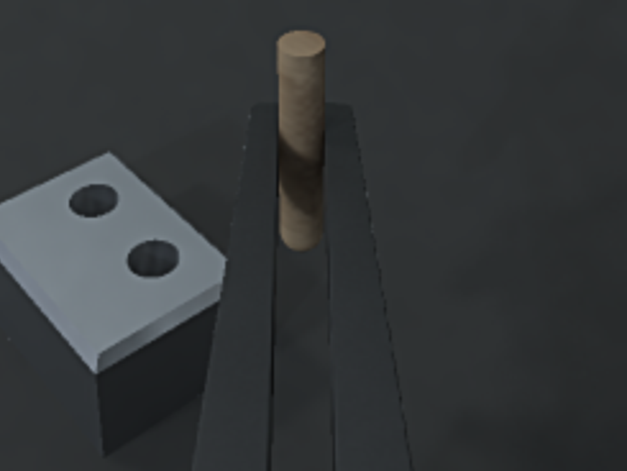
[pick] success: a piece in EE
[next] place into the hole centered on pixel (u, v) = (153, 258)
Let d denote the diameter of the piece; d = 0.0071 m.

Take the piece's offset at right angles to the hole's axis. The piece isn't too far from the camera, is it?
No, it isn't.
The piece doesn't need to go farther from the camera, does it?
Yes, it does.
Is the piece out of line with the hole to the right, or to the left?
right
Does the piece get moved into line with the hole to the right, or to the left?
left
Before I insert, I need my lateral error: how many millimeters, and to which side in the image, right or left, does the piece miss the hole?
25 mm, right
